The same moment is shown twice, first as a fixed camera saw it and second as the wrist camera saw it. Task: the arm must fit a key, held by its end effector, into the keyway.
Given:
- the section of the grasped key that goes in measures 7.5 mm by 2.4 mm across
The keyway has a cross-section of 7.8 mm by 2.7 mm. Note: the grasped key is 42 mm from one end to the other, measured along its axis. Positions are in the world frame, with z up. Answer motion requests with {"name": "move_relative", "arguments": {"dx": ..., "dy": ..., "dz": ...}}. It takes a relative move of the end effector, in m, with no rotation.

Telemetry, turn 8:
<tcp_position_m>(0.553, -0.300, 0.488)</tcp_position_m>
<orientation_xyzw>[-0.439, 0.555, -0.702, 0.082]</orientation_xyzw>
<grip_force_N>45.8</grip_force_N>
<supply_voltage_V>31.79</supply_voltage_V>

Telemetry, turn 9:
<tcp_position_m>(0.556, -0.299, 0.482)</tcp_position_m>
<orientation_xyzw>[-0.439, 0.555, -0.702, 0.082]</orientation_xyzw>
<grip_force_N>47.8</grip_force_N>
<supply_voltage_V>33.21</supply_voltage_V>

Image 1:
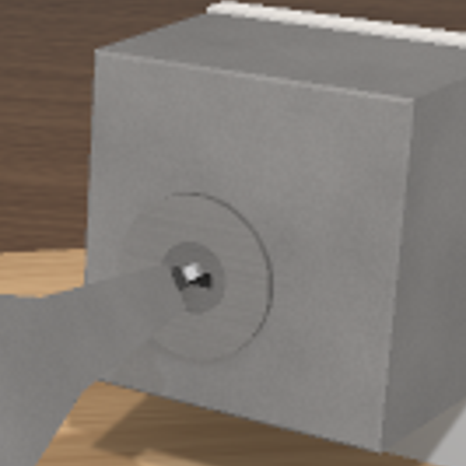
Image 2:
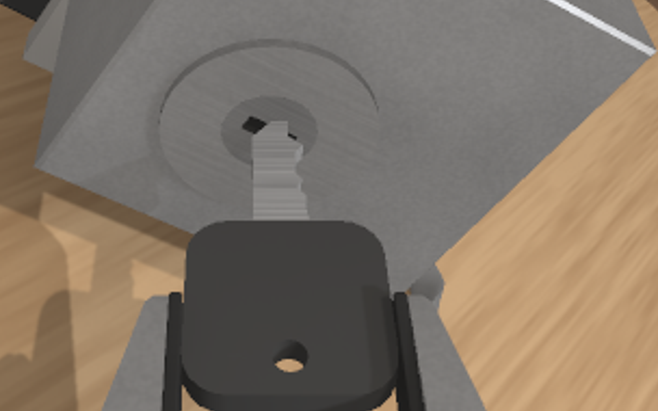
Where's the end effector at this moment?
(0.556, -0.299, 0.482)
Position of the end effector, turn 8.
(0.553, -0.300, 0.488)
